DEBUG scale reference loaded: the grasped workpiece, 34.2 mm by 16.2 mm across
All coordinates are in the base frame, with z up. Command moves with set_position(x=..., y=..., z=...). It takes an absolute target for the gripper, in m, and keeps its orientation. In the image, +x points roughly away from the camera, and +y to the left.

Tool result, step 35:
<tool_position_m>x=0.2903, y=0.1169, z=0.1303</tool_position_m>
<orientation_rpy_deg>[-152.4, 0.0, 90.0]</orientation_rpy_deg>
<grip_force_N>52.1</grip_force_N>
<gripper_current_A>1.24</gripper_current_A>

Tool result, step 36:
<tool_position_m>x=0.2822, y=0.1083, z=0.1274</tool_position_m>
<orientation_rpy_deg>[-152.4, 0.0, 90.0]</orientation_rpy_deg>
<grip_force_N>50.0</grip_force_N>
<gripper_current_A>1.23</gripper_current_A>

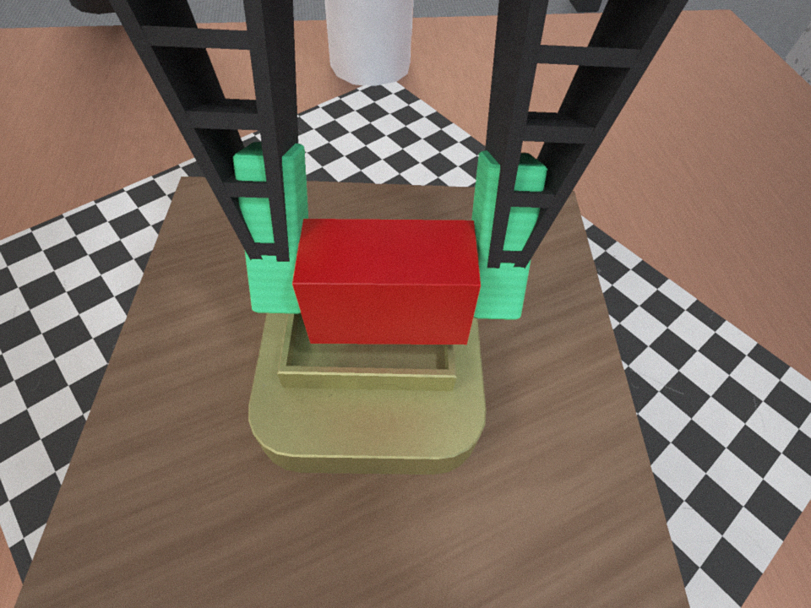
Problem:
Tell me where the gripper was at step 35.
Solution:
x=0.2903, y=0.1169, z=0.1303
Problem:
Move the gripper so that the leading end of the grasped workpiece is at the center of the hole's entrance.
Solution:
set_position(x=0.2802, y=0.1128, z=0.1221)
